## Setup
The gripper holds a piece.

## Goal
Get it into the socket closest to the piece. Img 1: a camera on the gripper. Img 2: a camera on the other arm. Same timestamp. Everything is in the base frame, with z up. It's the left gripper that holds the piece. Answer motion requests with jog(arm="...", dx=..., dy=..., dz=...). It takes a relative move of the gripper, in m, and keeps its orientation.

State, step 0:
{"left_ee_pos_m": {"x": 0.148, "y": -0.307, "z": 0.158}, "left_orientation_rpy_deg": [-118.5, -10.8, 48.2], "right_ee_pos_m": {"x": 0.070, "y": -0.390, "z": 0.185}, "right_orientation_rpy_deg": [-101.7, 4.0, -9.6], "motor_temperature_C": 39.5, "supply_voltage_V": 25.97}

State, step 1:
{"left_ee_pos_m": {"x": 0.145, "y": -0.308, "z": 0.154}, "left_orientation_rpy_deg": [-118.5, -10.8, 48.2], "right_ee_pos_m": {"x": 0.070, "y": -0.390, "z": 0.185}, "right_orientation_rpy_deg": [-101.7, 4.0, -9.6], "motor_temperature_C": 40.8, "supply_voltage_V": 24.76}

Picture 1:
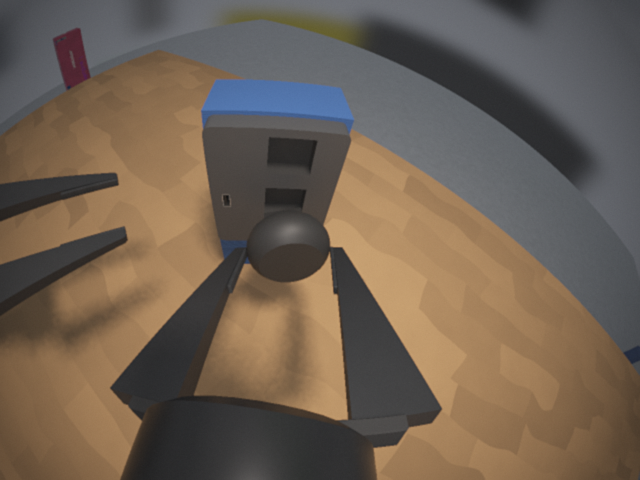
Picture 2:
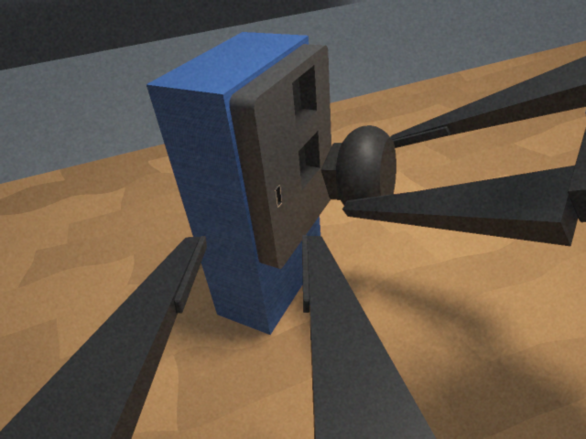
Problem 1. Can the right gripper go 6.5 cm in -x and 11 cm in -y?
jog(arm="right", dx=-0.065, dy=-0.110, dz=0.000)
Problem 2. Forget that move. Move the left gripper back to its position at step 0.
jog(arm="left", dx=0.003, dy=0.001, dz=0.004)
